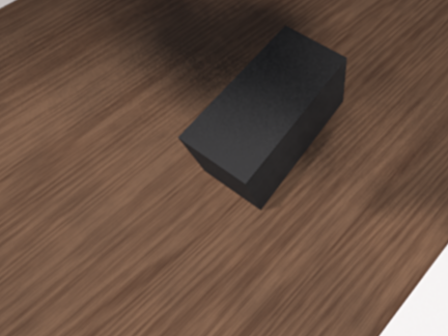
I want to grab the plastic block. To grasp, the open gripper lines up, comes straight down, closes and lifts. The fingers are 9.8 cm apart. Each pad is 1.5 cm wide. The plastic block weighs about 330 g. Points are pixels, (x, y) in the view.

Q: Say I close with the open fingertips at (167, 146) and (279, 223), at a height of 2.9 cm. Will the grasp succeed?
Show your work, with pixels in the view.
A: Way in: clear.
The fingers overlap it by 3.0 cm from their tips.
Width at the pads: 5.4 cm
Once gripped, the pads press on it head-on.
Weight: about 330 g
Center of mass: (273, 116), 5.6 cm horizontally from the middle of where it's gripped
The pads can hold that.
Answer: Yes
